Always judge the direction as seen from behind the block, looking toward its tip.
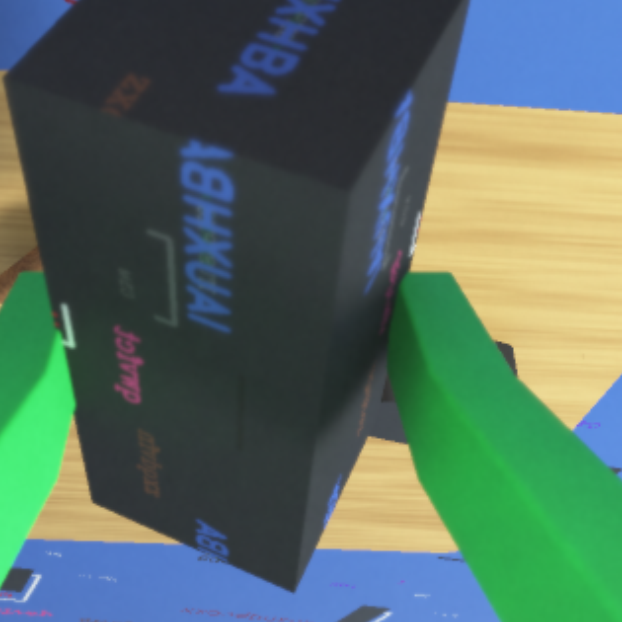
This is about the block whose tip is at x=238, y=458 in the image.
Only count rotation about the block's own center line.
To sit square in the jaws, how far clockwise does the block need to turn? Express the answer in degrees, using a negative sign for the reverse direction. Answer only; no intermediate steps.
-26

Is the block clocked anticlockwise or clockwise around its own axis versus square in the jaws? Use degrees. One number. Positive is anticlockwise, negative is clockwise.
-26
